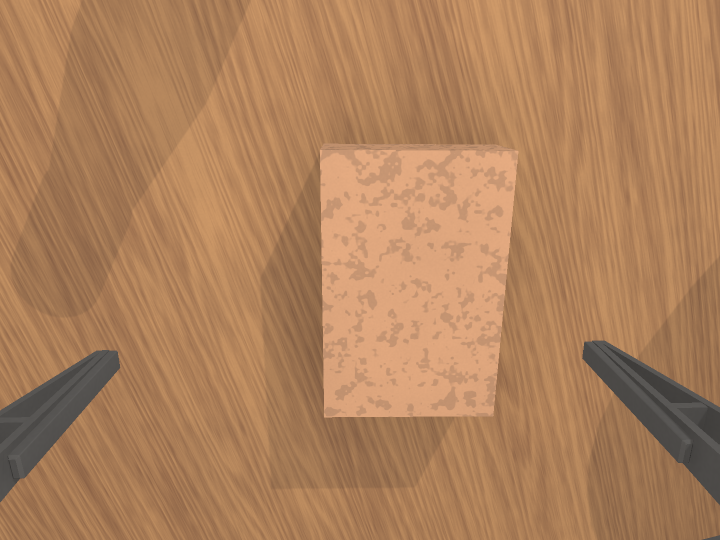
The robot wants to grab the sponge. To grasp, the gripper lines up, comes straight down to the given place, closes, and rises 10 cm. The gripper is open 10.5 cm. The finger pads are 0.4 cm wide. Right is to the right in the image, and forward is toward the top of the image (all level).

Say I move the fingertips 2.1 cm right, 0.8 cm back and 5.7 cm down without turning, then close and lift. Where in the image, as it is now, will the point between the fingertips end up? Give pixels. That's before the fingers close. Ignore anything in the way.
(413, 297)

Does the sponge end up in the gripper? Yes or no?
No

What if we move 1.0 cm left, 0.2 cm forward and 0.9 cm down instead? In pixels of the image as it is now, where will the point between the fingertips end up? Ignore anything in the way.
(311, 331)

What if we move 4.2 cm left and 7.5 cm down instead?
(235, 260)

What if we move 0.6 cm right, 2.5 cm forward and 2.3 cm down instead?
(376, 224)

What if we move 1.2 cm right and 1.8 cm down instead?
(396, 322)
